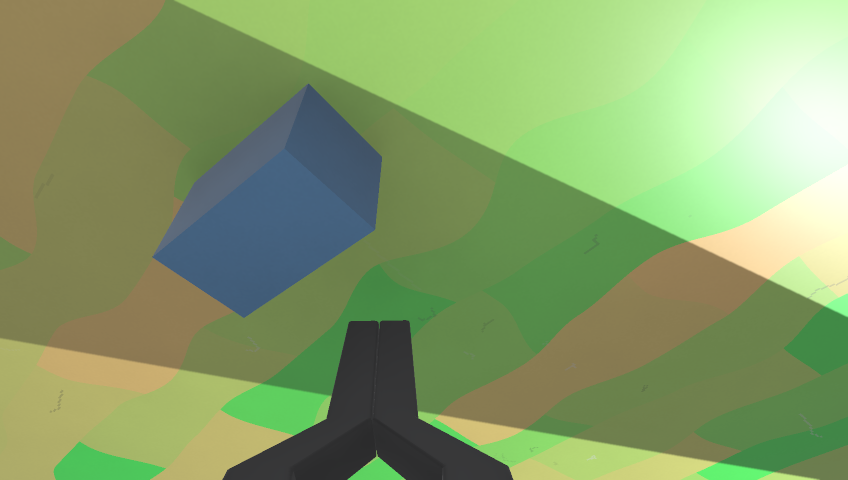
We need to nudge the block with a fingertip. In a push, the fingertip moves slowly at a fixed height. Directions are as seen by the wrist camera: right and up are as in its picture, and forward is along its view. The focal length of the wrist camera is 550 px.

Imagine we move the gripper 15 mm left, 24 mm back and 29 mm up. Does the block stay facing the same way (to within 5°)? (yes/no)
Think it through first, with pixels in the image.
The push goes from [381, 342] to [296, 219].
In the image, it goes mostly up.
The center of mass is at [275, 203]. Projected to the push's height, it's at [269, 221].
The push's line passes right of the center of mass.
Pushing up, right of the center of mass, turns it counterclockwise.
Answer: no

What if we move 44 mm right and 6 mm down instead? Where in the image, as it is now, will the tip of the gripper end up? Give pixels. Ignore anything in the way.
[562, 368]
